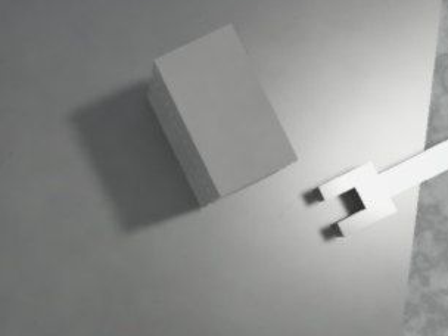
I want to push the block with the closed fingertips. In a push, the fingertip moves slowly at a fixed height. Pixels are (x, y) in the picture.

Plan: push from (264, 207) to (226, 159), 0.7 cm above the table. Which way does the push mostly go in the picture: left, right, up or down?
up

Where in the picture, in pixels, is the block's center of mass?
(214, 125)

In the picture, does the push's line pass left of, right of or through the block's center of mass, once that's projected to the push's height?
Through it

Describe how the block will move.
It slides along with almost no turn.
